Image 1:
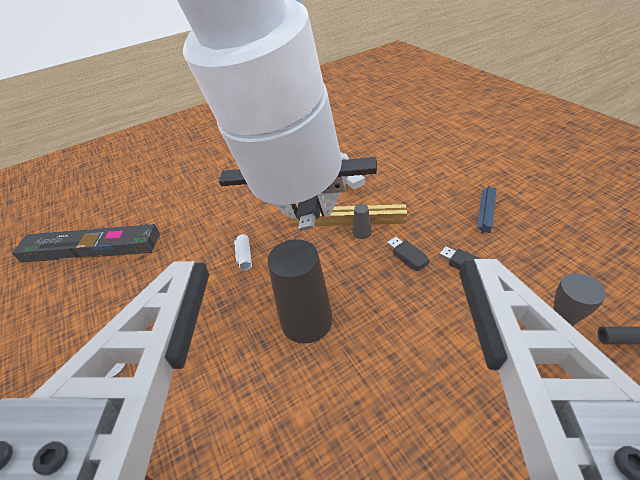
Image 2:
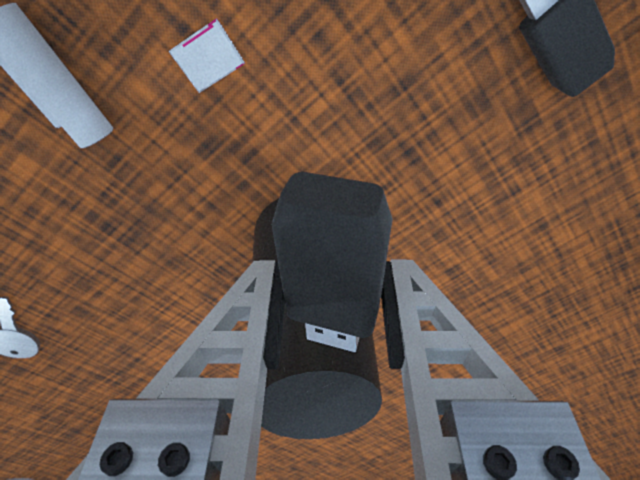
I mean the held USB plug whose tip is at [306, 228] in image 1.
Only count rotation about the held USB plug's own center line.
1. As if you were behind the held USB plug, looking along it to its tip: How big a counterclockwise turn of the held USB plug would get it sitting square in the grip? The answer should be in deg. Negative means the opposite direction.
16
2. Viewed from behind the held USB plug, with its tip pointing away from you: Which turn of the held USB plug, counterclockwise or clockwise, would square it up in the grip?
Counterclockwise
